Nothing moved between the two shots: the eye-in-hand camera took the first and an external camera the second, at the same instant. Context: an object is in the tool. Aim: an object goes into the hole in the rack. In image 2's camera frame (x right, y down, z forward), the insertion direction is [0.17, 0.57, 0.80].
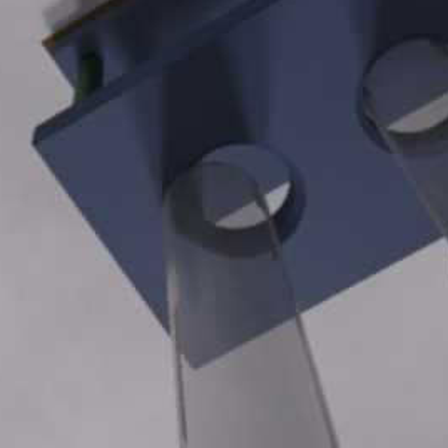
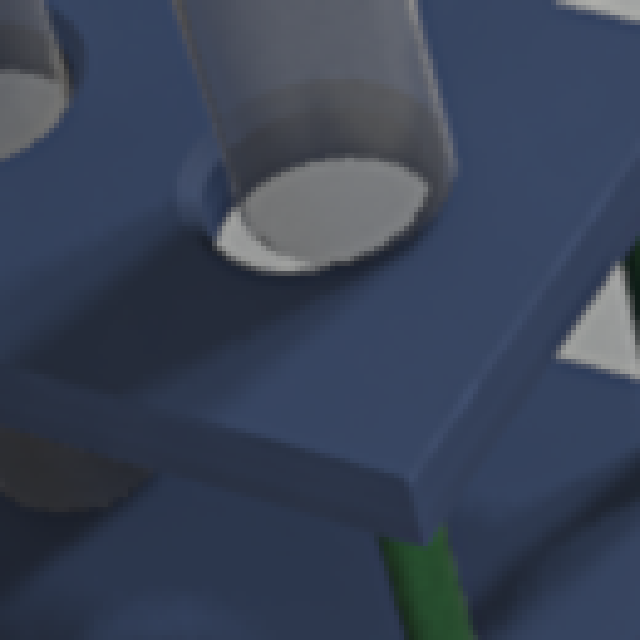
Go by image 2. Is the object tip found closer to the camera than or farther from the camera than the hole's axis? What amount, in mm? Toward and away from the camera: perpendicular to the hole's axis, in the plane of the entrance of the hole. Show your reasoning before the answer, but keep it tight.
Image 2: tip at x=349, y=192, hole at x=311, y=172
Image 1: tip at x=214, y=207, hole at x=240, y=199
Let g be the gap along the axis, d the offset away from image 2's camera, and s the offset to the right in image 2
s ≈ 2.3 mm
In image 2 it looks -2.0 mm out along the axis: 0.76 g + 0.65 d = -2.0
In image 1 it looks -4.1 mm across the axis (right is positive): 0.86 d - 0.52 s = -4.1
Solving: g = 0.3 mm, d = -3.4 mm
=> 3.4 mm closer

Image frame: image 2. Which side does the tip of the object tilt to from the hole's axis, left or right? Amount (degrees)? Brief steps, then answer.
Tip at x=349, y=192
10 mm back along its center line: x=318, y=86
If it were straight, that would be at x=321, y=84
The difference has a component of 2.9 px left
At about 14.38 px/mm, that's 2.9 / 14.38 = 0.2 mm
Its rear end leans asin(0.2 / 10) = 1° that way, so its tip points right
=> 1 deg right

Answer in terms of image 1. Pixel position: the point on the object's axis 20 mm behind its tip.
x=227, y=280

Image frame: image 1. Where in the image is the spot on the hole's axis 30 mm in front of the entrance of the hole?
x=269, y=321

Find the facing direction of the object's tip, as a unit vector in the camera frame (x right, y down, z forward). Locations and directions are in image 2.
[0.18, 0.56, 0.81]

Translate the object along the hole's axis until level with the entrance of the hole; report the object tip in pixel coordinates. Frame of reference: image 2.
x=350, y=195

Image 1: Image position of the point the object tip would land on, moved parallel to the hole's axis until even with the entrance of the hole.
x=214, y=206

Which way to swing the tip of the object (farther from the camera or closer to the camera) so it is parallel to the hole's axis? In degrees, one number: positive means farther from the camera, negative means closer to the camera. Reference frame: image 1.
-1
